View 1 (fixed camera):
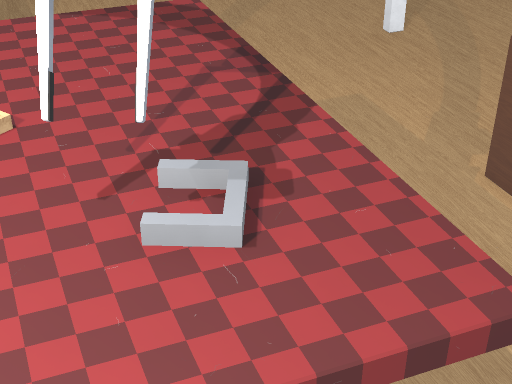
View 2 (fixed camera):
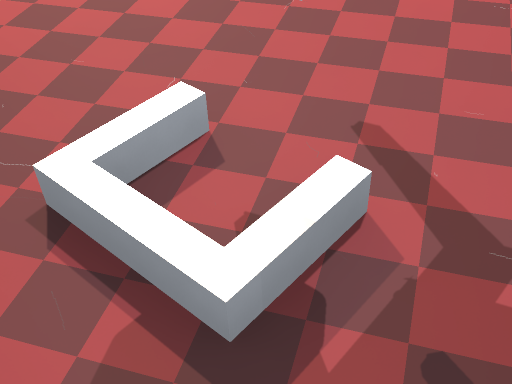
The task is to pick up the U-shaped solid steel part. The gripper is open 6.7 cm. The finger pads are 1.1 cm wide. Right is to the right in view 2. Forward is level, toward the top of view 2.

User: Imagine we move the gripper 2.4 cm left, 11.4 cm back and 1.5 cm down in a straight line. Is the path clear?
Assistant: Yes
